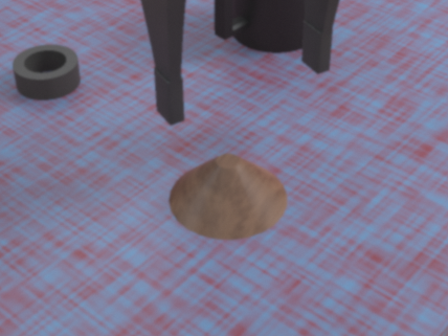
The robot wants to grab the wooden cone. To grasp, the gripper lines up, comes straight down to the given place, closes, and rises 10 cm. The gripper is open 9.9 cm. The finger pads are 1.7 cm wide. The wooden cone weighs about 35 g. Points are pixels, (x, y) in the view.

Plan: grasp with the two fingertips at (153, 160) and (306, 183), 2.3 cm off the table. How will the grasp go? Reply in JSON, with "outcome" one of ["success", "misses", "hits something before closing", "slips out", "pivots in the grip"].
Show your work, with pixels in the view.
Way in: clear.
The fingers overlap it by 0.8 cm from their tips.
They meet a corner or a slope.
That's too steep for friction to hold.
Answer: {"outcome": "slips out"}
